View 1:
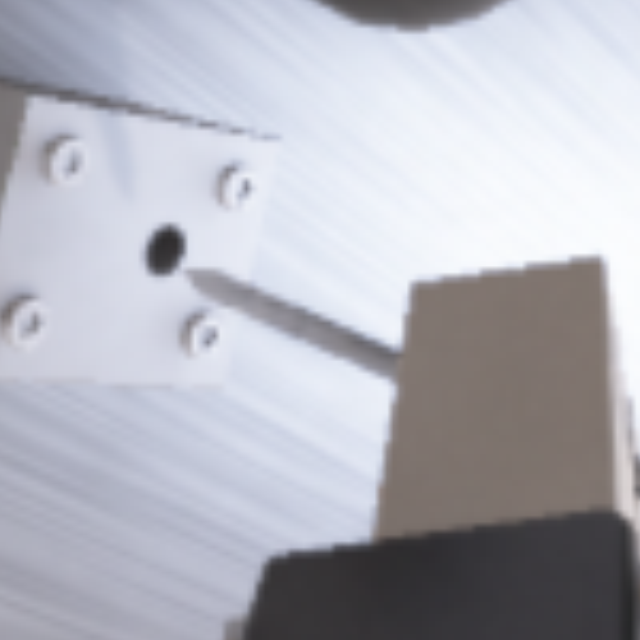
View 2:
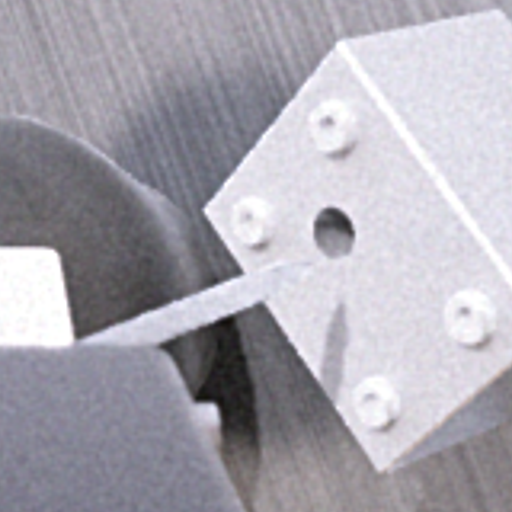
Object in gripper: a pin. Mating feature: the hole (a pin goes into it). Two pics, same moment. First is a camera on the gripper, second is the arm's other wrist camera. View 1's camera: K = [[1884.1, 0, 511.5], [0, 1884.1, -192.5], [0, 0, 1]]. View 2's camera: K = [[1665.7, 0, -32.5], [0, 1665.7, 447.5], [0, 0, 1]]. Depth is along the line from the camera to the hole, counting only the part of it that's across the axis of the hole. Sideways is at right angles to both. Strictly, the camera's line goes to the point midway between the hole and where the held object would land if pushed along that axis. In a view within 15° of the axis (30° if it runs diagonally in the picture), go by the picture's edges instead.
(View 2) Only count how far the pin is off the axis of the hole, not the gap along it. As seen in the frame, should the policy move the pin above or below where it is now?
Above

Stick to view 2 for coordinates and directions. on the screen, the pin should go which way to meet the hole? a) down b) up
b

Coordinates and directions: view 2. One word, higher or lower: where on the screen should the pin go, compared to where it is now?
higher

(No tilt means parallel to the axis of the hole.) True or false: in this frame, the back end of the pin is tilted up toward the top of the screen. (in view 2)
False

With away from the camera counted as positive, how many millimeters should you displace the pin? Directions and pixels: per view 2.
2 mm

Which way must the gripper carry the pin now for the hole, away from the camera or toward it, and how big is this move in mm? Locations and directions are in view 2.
Away from the camera, 2 mm.

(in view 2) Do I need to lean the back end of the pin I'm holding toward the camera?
No.
